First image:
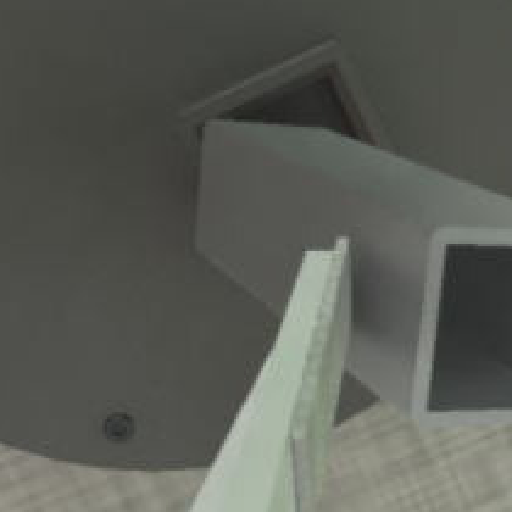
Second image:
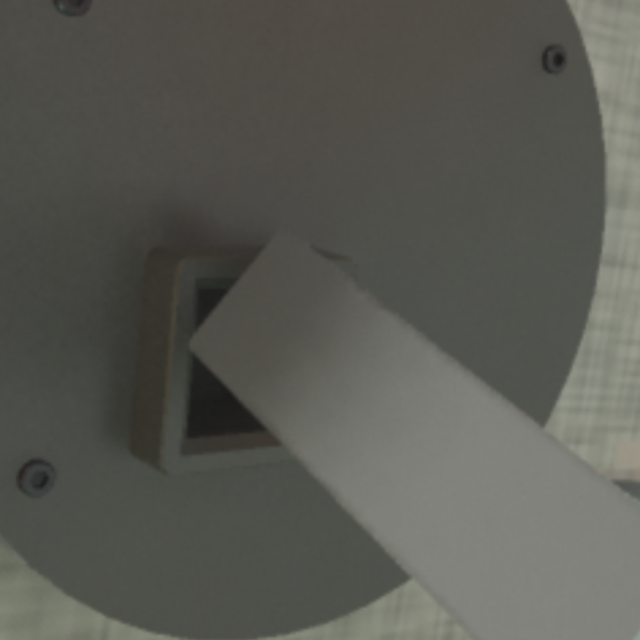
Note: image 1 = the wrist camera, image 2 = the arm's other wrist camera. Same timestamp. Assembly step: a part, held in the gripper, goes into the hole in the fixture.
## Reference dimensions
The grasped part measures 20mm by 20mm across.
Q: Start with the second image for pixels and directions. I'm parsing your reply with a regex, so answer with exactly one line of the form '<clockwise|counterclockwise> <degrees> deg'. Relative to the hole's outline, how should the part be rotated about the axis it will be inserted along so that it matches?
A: counterclockwise 32 deg
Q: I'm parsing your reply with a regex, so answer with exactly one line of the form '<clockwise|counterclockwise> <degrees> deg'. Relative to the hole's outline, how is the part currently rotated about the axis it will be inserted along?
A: clockwise 32 deg
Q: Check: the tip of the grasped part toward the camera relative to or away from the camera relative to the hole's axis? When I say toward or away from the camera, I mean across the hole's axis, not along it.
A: toward
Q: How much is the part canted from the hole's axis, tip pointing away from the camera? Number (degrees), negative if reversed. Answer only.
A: 1
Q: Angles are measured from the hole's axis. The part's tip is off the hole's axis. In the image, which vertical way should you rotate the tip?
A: Down
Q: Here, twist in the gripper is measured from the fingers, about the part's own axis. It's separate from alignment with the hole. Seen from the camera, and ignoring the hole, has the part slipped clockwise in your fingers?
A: Yes
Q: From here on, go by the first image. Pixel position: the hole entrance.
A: (299, 163)
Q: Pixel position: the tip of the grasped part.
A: (264, 189)
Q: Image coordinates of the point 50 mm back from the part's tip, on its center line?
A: (391, 260)
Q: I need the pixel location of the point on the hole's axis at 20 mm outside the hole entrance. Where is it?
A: (313, 186)
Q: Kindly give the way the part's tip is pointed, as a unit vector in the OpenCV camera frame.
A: [-0.47, -0.25, 0.85]
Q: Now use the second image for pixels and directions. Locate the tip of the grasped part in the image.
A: (283, 322)
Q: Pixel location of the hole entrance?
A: (263, 363)
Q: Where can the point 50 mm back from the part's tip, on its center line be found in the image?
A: (492, 509)
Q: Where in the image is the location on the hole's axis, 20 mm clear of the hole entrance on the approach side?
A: (351, 398)
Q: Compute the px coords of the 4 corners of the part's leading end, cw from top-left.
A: (283, 225), (375, 301), (283, 414), (184, 345)
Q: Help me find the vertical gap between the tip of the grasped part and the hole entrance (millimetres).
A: 4.4 mm
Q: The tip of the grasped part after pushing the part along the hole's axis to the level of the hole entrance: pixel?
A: (265, 316)
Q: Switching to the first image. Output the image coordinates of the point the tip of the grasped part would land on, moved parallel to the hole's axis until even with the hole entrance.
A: (262, 184)
